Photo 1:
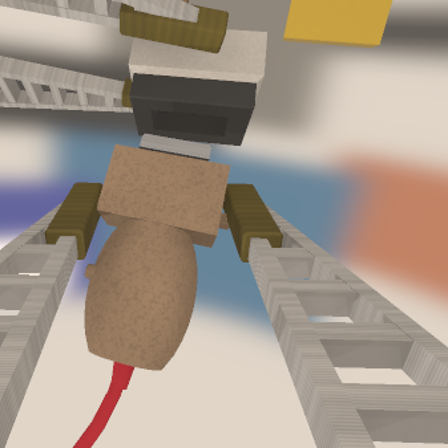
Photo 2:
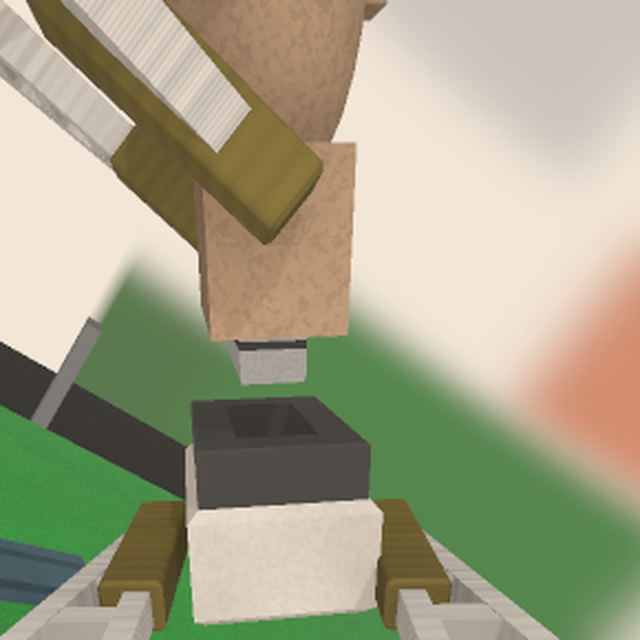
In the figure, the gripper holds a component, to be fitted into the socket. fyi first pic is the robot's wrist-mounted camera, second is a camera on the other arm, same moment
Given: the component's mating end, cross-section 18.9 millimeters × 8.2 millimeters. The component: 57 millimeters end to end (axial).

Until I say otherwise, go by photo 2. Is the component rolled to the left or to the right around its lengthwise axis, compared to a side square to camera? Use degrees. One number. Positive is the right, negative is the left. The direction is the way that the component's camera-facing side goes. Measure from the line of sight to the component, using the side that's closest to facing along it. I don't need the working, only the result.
7
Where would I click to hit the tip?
[263, 367]
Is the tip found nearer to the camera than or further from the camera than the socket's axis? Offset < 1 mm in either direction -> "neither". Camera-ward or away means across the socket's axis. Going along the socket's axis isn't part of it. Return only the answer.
Nearer
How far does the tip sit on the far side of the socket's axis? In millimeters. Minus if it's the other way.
-2.5
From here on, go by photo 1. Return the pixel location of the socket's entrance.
[189, 123]
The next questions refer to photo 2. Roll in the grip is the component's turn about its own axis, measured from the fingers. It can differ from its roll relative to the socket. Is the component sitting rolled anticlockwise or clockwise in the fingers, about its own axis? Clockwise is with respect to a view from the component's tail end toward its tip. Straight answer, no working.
Anticlockwise
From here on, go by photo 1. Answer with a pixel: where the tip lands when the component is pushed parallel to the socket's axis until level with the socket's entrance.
[180, 121]
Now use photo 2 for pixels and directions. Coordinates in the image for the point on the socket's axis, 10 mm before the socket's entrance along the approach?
[265, 347]
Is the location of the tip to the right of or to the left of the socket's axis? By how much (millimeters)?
0.3 mm left
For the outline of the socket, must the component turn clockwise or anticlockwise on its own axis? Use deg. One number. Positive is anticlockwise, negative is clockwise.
0
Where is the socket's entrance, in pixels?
[266, 418]
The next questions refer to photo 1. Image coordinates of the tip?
[177, 145]
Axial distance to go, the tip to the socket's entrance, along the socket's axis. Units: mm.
7.6 mm
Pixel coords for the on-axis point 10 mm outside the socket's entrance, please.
[184, 155]
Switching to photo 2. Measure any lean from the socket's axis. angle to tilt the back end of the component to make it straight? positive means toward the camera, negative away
-5°
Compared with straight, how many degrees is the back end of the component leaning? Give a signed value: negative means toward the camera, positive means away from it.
-5°
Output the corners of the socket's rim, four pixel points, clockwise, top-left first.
[224, 405], [290, 402], [318, 434], [236, 438]
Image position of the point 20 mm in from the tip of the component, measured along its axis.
[261, 202]
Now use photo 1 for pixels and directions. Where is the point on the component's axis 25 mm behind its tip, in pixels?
[156, 230]
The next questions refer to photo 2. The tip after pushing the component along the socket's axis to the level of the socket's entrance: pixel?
[264, 422]
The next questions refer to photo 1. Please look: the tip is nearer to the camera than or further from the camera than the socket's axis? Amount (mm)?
0.5 mm nearer
